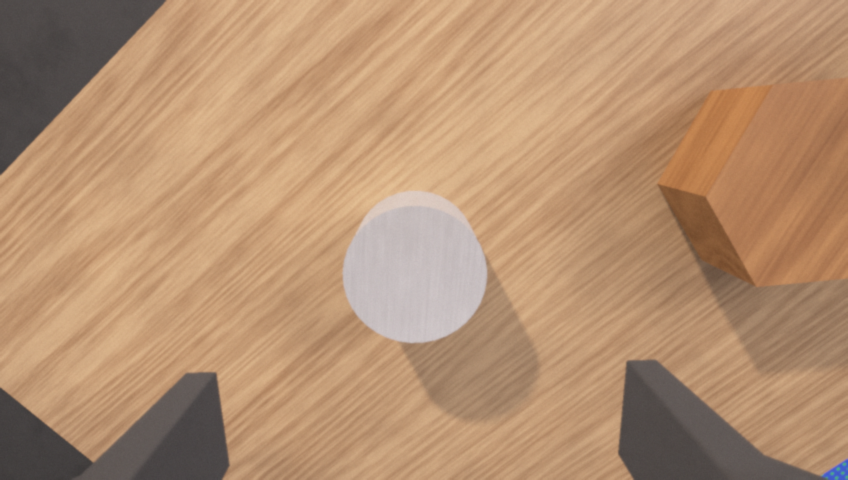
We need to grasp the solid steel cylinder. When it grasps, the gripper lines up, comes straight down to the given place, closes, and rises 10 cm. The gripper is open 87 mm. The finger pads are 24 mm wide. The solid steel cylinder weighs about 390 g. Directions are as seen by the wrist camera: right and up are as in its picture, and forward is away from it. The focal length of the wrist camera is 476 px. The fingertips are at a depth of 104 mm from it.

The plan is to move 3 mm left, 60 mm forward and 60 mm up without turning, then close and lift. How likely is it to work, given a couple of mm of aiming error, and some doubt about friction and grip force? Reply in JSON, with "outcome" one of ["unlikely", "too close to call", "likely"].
{"outcome": "unlikely"}

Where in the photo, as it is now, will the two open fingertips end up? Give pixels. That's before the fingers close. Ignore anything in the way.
(287, 178) and (539, 172)

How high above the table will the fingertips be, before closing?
9 mm

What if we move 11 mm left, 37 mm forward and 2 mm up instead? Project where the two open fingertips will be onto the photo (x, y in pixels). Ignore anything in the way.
(237, 366) and (531, 358)
